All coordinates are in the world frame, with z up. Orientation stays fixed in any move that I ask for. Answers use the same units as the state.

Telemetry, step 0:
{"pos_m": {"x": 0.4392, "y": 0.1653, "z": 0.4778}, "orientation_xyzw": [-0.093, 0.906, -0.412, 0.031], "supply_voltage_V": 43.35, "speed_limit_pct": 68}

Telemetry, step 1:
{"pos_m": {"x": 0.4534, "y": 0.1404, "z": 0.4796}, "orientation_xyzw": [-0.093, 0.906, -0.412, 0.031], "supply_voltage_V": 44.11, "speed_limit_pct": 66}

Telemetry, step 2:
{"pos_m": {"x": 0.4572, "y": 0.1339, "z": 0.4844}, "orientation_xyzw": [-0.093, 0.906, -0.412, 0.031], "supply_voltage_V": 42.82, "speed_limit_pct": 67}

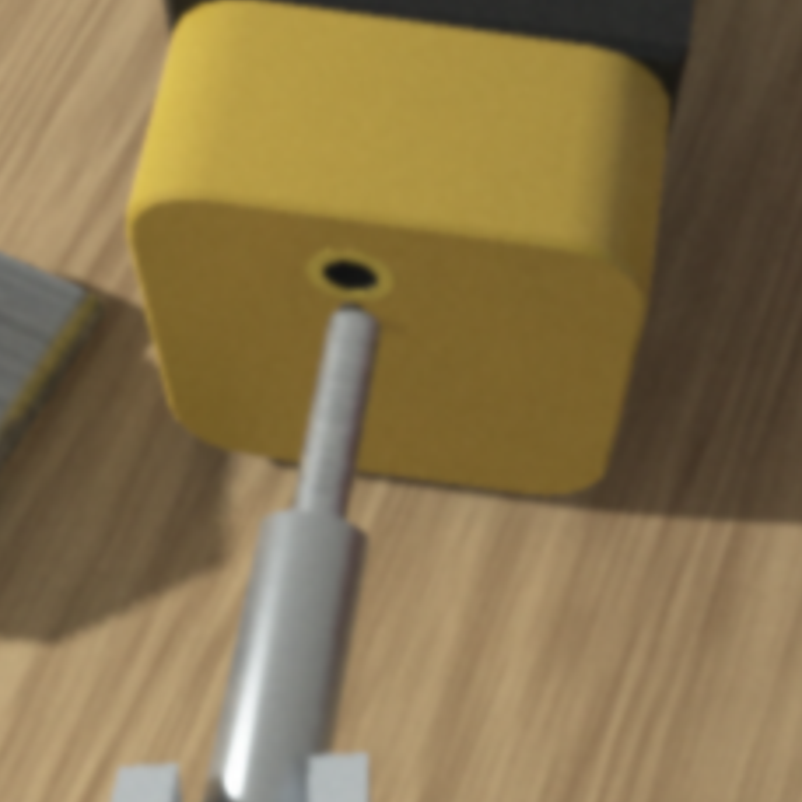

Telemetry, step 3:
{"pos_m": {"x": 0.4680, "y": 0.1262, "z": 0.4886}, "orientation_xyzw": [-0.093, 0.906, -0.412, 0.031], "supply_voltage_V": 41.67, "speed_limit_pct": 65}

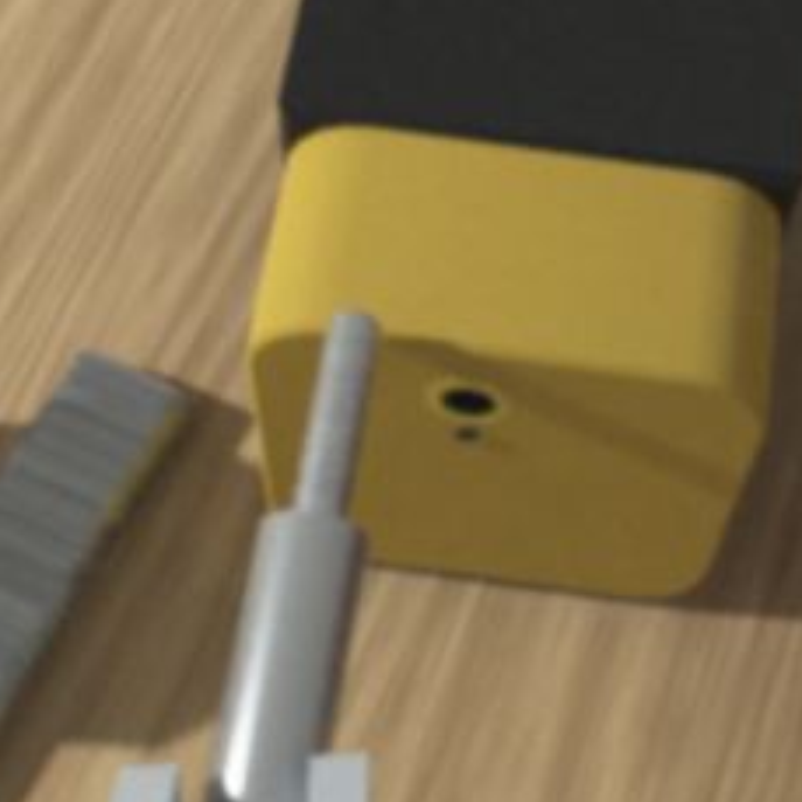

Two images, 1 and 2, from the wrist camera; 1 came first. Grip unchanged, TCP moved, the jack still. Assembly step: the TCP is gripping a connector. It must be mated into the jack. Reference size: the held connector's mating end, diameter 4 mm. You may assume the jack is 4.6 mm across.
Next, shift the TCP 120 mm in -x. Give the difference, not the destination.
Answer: {"x": -0.1200, "y": 0.0000, "z": 0.0000}
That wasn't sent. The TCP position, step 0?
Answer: {"x": 0.4392, "y": 0.1653, "z": 0.4778}
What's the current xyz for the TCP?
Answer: {"x": 0.4680, "y": 0.1262, "z": 0.4886}
